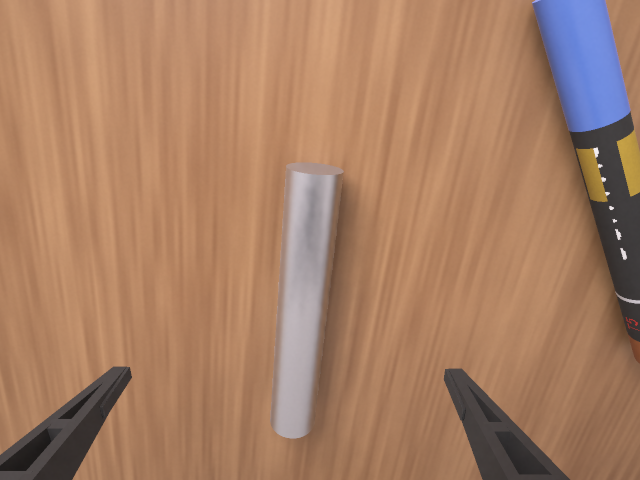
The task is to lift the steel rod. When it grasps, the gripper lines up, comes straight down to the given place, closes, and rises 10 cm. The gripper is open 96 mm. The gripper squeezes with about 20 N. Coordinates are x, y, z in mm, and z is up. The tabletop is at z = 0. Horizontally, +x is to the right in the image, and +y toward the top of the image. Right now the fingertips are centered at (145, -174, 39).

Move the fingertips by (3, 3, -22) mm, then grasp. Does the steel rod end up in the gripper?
No

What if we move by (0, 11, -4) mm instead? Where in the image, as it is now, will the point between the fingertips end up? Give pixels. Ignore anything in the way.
(287, 335)

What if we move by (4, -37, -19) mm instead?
(305, 417)

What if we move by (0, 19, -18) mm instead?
(290, 288)

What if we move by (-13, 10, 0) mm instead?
(243, 344)

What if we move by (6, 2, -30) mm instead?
(309, 314)
